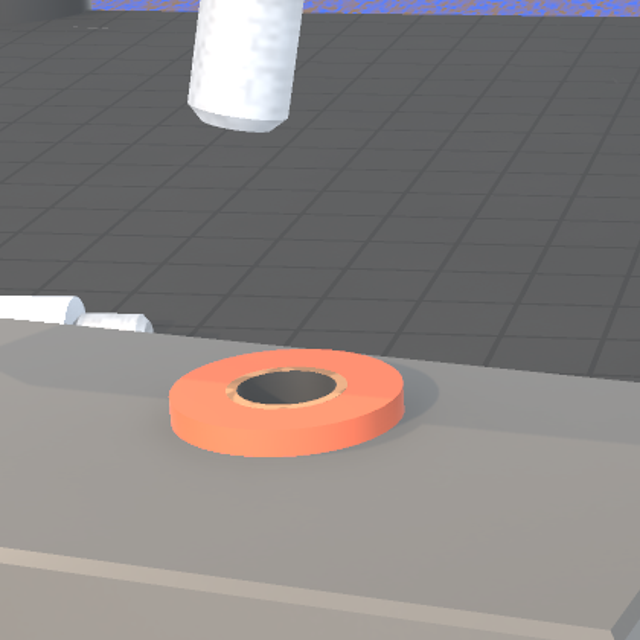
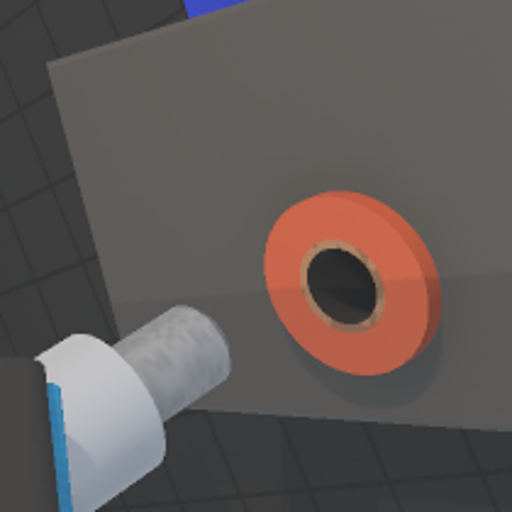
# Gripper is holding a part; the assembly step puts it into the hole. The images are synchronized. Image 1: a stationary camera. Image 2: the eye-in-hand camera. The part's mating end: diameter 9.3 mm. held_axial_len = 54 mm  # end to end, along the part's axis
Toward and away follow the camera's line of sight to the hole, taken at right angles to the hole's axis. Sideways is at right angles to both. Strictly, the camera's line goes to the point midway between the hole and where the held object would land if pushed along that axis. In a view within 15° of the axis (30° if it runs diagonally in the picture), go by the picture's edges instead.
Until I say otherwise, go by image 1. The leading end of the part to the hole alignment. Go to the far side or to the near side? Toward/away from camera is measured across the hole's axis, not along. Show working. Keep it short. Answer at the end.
Image 1: leading end at (236, 124), hole at (286, 387)
Image 2: leading end at (206, 338), hole at (341, 286)
Let g be the gap along the axis, d the offset away from image 1's camera, and s the offset to the right in image 1
s ≈ -2.9 mm
In image 1 it looks 24.7 mm out along the axis: 0.94 g + 0.34 d = 24.7
In image 2 it looks -1.4 mm across the axis (down is positive): 0.99 d + 0.14 s = -1.4
Solving: g = 26.6 mm, d = -1.0 mm
So: far side
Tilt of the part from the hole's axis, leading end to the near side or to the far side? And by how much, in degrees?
near side, 5 deg
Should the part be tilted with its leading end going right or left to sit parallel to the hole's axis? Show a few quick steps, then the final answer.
Leading end at (236, 124)
10 mm back along its center line: (250, 17)
If it were straight, that would be at (227, 17)
The difference has a component of 22.0 px right
At about 11.02 px/mm, that's 22.0 / 11.02 = 2.0 mm
Its back end leans asin(2.0 / 10) = 12° that way, so its leading end points left
So: right
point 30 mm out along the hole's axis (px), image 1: (265, 86)
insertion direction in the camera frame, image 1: [0.01, 0.93, 0.38]
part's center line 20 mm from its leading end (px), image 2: (67, 430)
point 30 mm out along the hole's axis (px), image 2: (177, 367)
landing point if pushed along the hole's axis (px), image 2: (351, 267)
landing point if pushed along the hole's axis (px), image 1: (256, 393)
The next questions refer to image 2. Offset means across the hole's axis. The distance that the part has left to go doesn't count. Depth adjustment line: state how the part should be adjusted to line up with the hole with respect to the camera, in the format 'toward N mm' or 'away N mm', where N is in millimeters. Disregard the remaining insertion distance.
away 2.7 mm
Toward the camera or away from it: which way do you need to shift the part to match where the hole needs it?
Away
